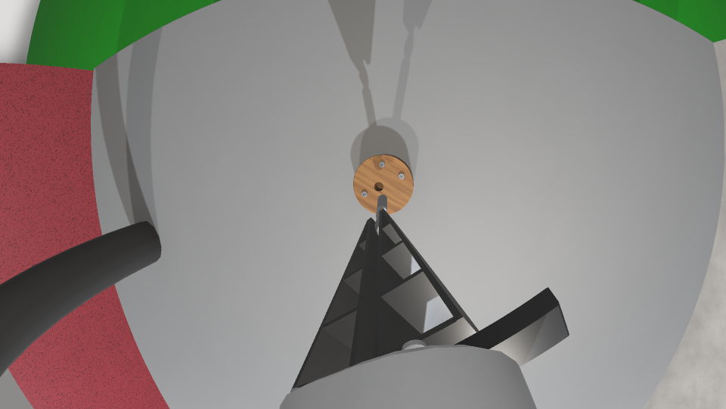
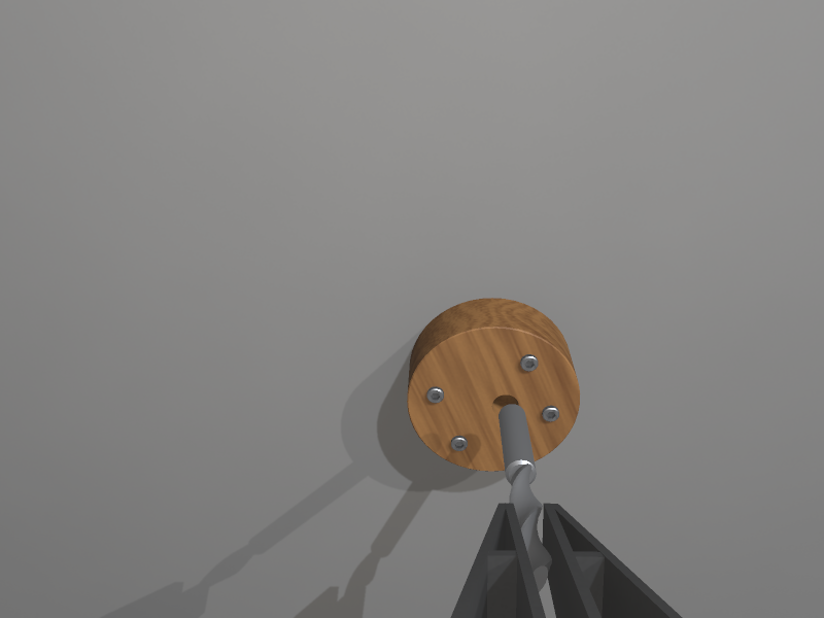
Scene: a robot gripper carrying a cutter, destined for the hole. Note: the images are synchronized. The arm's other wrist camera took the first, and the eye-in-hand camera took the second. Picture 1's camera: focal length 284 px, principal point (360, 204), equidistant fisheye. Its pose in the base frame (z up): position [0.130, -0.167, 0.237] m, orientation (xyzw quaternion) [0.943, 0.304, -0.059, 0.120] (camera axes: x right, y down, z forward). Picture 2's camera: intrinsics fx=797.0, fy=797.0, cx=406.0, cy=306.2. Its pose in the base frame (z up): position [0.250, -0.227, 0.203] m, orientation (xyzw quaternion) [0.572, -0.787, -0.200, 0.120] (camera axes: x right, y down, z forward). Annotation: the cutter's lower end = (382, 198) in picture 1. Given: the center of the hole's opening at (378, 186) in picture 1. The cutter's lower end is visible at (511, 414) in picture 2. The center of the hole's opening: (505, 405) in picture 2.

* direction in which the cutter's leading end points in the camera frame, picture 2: [0.05, -0.33, 0.94]
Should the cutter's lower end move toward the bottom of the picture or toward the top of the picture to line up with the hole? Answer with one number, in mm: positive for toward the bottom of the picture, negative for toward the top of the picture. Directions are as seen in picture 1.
-6.6
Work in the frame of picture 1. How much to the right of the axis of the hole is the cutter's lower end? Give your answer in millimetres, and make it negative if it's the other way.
4.9
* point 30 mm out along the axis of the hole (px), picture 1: (373, 192)
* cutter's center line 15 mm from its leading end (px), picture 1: (382, 204)
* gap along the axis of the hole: 16.3 mm
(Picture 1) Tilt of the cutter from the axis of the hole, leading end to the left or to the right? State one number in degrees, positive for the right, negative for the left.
-5
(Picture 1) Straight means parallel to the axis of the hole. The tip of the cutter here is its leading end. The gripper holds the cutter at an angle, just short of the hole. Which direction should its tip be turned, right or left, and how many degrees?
Right, 5 degrees
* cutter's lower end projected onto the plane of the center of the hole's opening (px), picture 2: (507, 380)
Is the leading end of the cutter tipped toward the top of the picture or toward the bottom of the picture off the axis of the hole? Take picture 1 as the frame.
up
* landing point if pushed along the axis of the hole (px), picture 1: (384, 195)
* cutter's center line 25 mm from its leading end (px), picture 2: (519, 465)
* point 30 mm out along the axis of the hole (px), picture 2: (514, 475)
